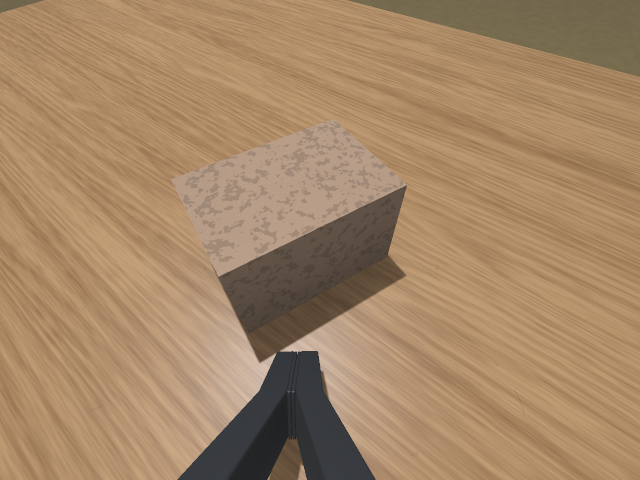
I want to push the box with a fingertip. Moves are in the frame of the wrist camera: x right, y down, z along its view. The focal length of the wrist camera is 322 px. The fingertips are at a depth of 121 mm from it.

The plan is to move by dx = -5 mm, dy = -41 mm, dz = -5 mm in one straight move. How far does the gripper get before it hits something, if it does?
About 27 mm

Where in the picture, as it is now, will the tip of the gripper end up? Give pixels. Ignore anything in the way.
[283, 263]

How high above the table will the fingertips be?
37 mm
